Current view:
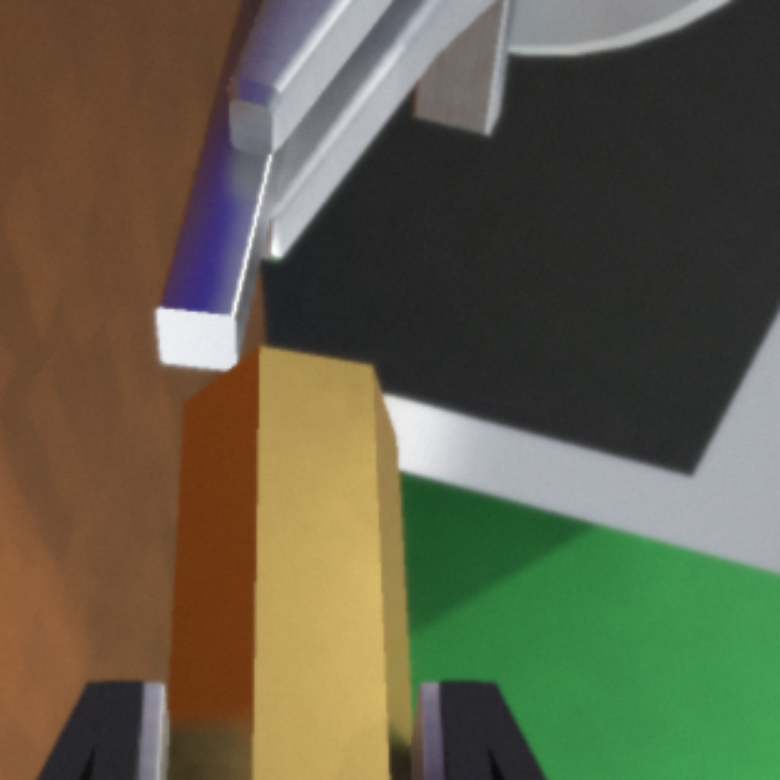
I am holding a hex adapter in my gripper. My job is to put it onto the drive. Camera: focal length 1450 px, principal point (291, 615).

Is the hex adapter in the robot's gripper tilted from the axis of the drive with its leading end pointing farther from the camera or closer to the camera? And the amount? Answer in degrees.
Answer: Farther, 2 deg

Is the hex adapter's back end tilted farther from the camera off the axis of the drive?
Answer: No

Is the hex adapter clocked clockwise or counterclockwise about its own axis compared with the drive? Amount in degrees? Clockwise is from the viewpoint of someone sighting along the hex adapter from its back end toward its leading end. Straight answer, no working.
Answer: Counterclockwise, 16 deg

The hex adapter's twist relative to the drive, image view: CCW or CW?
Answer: CCW

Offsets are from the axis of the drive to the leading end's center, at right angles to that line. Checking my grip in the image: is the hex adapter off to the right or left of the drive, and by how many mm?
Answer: Right, 8.0 mm

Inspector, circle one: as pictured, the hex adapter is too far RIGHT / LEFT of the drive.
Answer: Right

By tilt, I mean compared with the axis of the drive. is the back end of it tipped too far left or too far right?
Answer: right

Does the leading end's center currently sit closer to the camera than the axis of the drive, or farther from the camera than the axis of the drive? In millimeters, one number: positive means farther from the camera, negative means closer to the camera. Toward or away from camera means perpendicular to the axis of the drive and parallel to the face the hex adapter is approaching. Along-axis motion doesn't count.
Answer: -14.9
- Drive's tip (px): (197, 340)
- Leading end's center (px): (292, 417)
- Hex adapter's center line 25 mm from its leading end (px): (292, 752)
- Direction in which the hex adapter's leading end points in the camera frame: [0.00, -0.84, 0.55]
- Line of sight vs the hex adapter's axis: 49 deg
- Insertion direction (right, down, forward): [0.14, -0.83, 0.54]

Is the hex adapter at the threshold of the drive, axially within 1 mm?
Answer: No
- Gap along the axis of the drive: 18.3 mm
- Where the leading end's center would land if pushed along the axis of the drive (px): (328, 227)
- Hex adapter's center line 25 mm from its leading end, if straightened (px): (228, 749)
